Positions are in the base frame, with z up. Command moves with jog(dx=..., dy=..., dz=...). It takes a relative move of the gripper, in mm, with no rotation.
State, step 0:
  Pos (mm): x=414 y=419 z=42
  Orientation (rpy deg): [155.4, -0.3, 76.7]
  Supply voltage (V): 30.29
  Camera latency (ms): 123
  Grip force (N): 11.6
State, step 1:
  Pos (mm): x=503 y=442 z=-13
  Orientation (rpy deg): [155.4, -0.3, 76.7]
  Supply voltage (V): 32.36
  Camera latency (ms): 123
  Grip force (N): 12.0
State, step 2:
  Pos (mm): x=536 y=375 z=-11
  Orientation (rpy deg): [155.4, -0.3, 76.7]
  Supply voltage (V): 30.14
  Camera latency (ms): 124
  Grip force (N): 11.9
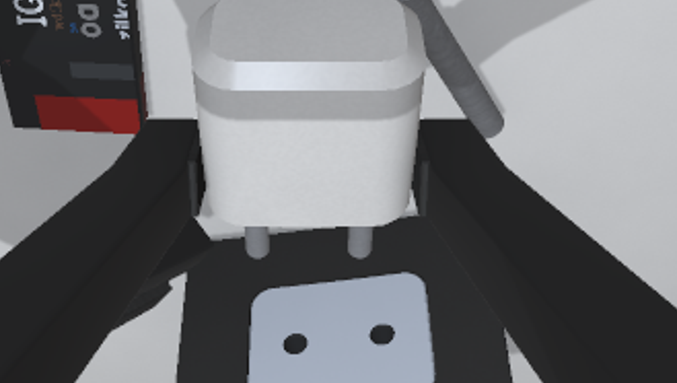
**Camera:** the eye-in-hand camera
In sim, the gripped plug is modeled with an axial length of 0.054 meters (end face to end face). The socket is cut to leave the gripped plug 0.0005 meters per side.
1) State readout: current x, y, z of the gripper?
x=536 y=375 z=-11

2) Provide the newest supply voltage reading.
30.14 V

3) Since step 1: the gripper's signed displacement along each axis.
x=33 y=-67 z=2

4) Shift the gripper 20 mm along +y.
jog(dx=0, dy=20, dz=0)
